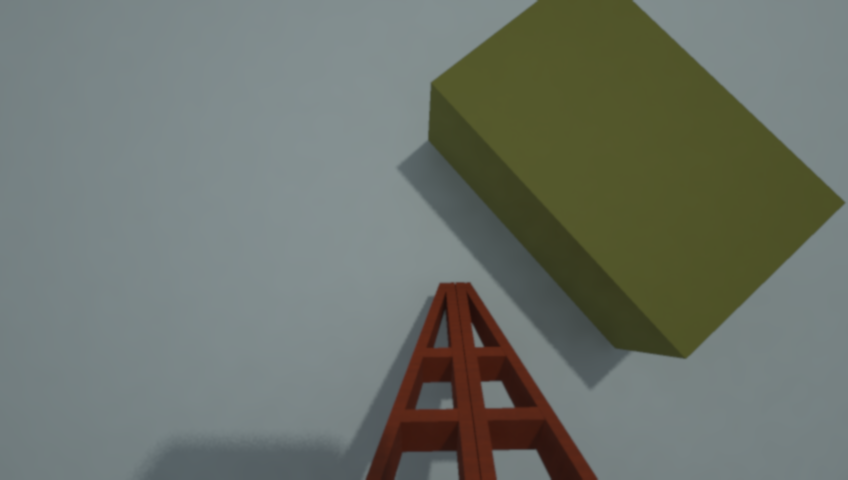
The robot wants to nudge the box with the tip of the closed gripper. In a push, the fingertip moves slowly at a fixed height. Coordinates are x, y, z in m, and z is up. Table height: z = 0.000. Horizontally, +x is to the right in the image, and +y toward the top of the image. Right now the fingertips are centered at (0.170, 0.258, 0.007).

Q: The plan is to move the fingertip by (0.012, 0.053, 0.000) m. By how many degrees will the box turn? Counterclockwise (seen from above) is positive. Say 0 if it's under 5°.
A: -25

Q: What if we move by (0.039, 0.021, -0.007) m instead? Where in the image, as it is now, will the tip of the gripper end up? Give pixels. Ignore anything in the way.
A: (579, 222)
